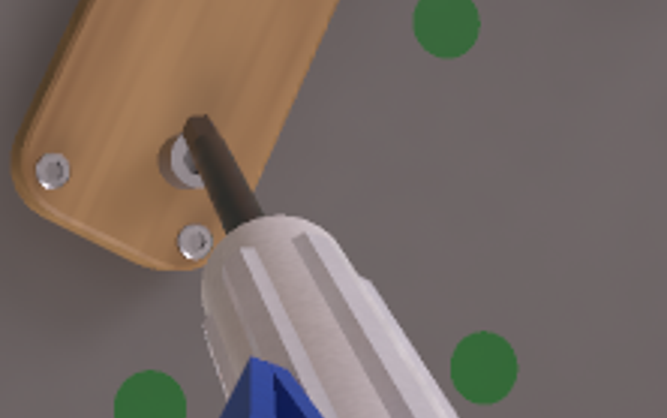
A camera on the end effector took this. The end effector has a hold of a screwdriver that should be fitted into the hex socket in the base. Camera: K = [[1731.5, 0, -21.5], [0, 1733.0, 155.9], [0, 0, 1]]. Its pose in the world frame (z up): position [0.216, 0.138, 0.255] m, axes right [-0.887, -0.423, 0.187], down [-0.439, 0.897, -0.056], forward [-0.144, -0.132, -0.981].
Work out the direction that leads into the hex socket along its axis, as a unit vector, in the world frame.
[0.00, 0.00, -1.00]

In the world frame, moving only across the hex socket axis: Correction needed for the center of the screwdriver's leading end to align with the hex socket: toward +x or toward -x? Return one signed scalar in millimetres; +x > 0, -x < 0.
-8.5

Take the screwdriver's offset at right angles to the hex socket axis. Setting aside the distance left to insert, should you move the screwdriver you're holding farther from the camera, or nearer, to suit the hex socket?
Farther

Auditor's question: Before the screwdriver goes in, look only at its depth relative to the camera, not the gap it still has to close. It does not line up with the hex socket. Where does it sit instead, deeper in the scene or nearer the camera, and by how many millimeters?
Nearer the camera, 7.8 mm

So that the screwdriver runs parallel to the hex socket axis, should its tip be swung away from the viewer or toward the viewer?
toward

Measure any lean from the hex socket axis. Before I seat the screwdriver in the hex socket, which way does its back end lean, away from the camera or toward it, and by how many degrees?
Toward the camera, by 14.1 degrees.

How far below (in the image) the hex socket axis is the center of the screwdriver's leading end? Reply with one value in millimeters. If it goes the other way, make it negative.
-3.8

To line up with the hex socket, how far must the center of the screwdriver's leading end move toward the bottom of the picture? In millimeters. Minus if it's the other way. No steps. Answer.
+3.8

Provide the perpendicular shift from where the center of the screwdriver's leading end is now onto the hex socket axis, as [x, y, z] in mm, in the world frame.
[-8.5, -1.7, 0.0]

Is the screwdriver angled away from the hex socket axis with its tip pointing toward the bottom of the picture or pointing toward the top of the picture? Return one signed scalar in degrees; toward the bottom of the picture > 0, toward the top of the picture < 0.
-16.8

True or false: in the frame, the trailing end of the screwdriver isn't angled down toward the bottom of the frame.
False

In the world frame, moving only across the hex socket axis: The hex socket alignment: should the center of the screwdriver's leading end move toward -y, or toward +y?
-y

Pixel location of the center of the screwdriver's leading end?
(198, 130)

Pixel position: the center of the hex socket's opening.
(198, 158)

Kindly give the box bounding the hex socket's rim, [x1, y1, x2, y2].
[183, 143, 214, 174]

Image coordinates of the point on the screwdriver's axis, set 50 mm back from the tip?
(262, 260)

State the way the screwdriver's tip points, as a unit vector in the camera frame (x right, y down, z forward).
[-0.01, -0.28, 0.96]

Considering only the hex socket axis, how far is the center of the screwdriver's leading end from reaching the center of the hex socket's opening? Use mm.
25.9 mm

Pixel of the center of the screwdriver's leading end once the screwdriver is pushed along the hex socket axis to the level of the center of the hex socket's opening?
(142, 143)

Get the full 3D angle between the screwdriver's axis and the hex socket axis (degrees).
21.8°
